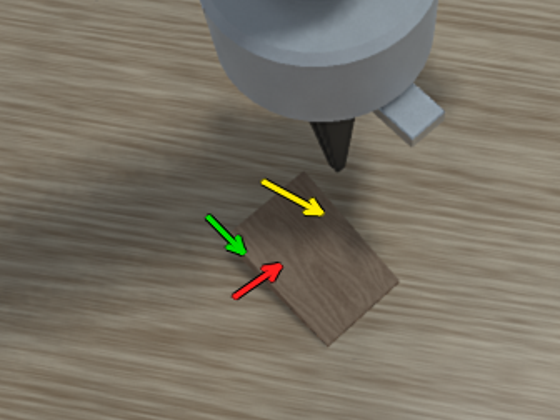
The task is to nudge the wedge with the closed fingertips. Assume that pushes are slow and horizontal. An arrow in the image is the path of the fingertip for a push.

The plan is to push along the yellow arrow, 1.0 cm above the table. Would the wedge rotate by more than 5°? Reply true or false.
true
